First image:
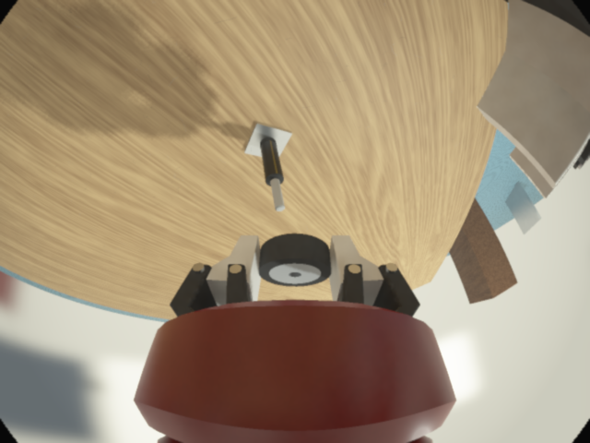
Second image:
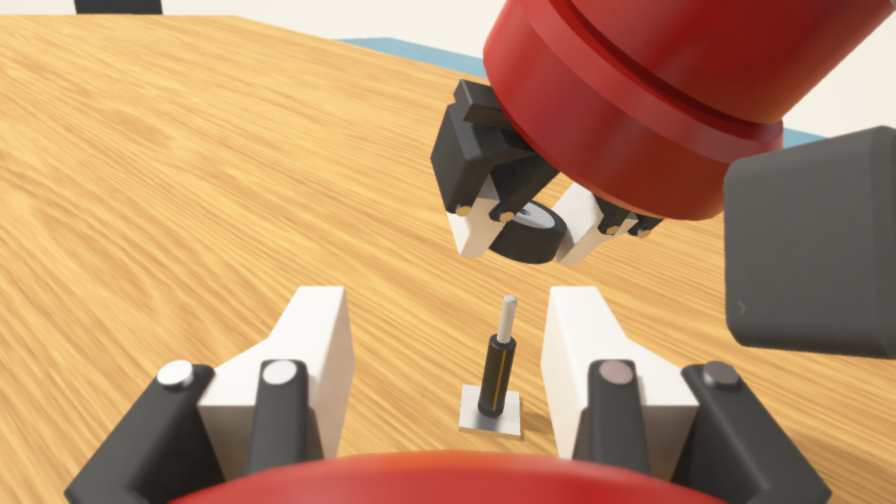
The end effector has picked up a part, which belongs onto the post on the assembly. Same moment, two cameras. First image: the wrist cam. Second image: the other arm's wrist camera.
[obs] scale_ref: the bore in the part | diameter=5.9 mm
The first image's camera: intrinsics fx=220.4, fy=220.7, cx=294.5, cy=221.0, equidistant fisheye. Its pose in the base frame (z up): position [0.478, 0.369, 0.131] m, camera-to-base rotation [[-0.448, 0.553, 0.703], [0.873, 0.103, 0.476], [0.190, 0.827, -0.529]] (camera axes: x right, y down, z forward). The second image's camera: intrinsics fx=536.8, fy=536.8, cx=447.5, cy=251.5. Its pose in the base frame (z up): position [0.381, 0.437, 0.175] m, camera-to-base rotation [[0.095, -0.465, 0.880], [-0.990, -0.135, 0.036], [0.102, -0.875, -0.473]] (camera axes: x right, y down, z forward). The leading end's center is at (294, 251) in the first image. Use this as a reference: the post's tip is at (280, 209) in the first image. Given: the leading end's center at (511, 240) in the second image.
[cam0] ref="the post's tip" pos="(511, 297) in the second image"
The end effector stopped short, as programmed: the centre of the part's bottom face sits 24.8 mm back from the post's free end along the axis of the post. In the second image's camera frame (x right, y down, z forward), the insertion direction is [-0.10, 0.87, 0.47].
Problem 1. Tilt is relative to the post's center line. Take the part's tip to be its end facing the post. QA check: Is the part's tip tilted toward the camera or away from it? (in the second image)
The tip is tilted 3° toward the camera.
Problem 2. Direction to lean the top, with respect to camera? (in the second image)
Toward the camera.
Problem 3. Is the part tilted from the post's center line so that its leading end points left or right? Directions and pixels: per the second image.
Left
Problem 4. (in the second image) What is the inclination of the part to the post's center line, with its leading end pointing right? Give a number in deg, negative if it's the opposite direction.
-11
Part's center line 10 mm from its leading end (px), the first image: (294, 270)
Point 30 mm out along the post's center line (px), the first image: (290, 260)
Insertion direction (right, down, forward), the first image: [-0.19, -0.83, 0.53]
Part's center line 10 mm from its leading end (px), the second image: (521, 217)
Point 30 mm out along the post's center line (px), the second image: (524, 229)
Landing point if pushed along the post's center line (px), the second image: (501, 296)
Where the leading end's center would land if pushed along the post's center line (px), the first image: (286, 210)
